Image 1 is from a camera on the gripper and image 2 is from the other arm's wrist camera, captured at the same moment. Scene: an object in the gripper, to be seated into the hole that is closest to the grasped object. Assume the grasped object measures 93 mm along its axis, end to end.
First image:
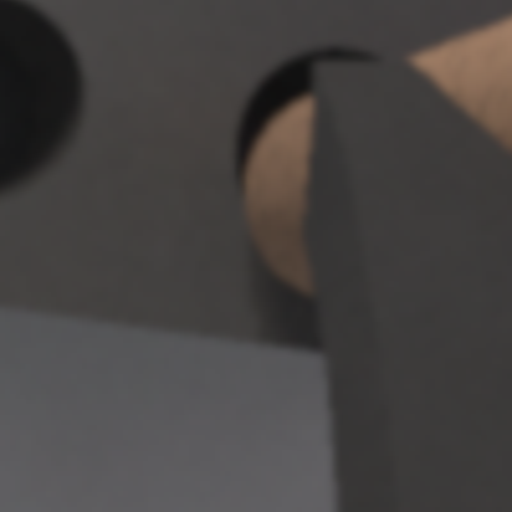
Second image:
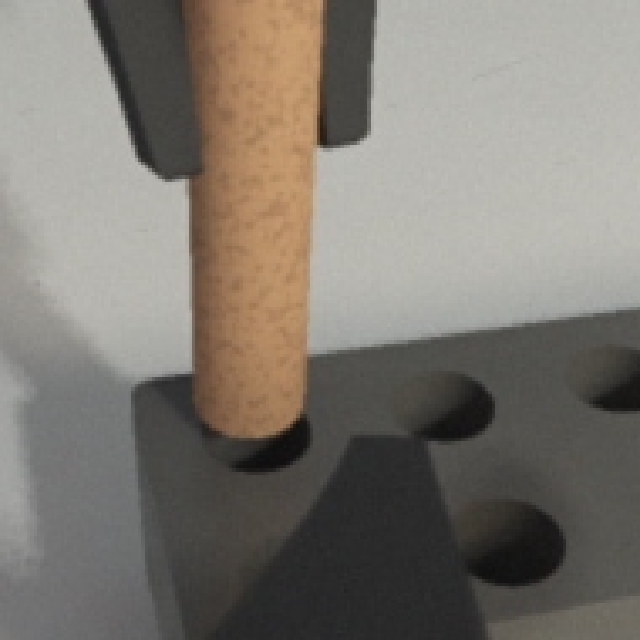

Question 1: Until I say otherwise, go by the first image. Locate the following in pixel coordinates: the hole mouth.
(336, 151)
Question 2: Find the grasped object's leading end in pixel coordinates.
(344, 196)
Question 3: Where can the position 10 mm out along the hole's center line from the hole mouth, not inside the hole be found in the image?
(364, 151)
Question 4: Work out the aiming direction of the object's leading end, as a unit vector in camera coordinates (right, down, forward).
[-0.01, 0.13, 0.99]
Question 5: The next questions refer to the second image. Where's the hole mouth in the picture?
(256, 433)
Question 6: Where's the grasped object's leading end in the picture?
(248, 402)
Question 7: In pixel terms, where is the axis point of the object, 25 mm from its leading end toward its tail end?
(249, 292)
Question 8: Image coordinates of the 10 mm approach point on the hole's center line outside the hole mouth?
(255, 390)
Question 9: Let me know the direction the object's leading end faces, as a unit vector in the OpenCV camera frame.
[-0.05, 0.71, 0.70]
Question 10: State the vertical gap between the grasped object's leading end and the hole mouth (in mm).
3.9
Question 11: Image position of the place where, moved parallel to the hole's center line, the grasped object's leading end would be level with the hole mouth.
(249, 418)
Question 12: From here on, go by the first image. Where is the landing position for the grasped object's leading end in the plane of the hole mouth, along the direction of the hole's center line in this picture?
(333, 195)
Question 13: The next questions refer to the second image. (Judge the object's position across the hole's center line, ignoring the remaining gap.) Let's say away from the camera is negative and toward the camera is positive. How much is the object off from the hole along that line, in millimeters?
-3.9 mm
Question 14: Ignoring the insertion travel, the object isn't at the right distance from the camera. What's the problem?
It's too far from the camera.
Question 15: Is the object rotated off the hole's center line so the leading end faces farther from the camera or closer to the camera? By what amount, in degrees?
3° farther
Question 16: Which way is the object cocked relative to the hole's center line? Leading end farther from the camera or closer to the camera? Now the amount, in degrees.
3° farther
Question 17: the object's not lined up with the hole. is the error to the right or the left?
to the left
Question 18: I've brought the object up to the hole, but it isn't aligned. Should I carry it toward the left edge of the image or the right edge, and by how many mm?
The right edge, 1.2 mm
